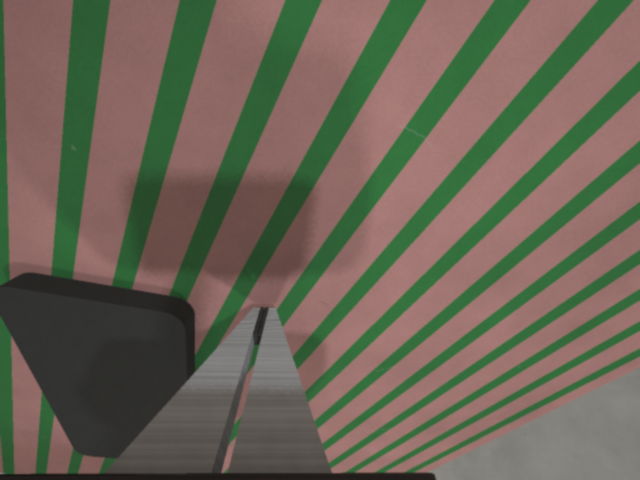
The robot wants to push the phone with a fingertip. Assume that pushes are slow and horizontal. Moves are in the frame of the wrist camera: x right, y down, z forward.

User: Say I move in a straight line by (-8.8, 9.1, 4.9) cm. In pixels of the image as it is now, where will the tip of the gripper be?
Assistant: (151, 424)

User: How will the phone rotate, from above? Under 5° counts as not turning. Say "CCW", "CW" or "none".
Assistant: CW

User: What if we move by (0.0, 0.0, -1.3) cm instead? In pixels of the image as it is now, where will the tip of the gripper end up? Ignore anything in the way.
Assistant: (258, 321)
